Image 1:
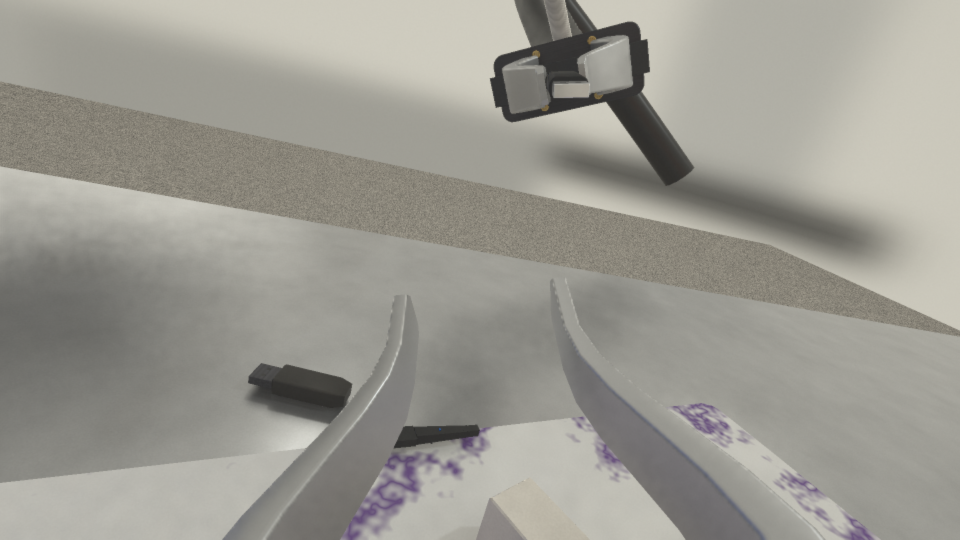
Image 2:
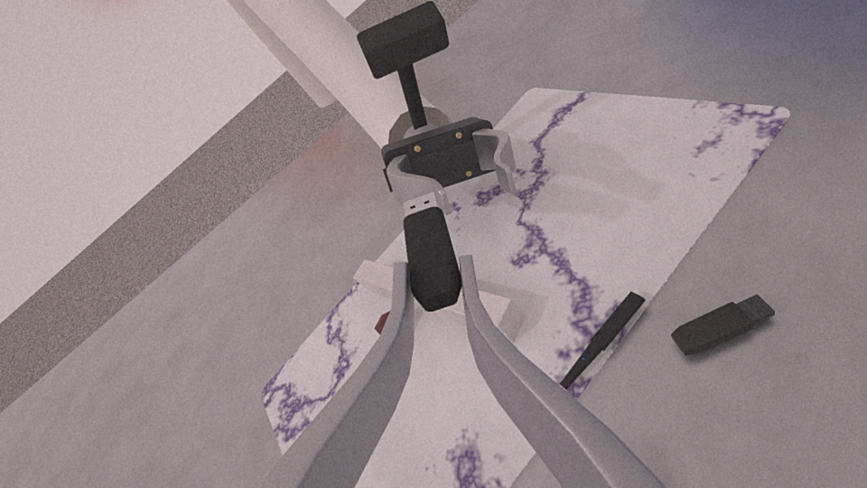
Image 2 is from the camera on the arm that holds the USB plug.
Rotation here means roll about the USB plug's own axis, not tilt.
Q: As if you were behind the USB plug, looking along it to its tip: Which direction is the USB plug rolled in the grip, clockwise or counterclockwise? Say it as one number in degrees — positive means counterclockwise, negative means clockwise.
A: 11.9
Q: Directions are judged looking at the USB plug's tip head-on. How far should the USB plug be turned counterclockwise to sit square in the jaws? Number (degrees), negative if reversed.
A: 11.9
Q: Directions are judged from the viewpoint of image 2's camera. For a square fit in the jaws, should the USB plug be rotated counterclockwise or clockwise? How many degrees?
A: 11.9° clockwise
